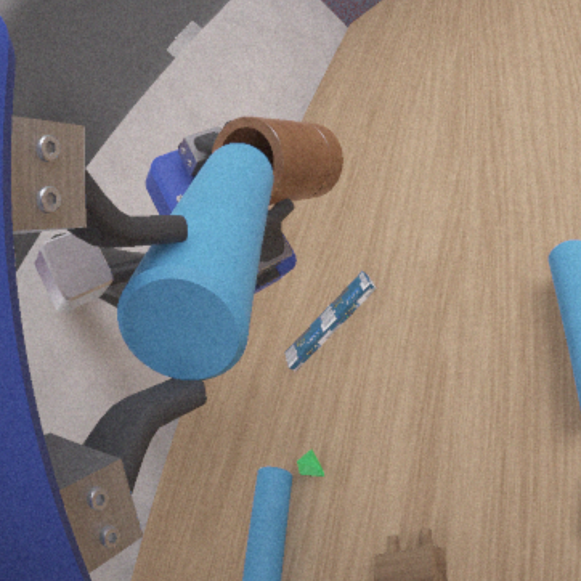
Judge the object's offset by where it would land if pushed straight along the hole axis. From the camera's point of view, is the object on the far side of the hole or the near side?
The near side
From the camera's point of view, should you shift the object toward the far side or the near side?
The far side
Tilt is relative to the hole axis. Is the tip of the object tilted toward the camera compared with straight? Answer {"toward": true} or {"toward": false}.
{"toward": false}
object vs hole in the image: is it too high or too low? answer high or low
low
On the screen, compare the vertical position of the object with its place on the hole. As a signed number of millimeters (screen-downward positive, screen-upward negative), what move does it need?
-6.4 mm
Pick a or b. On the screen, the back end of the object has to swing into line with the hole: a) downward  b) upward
b
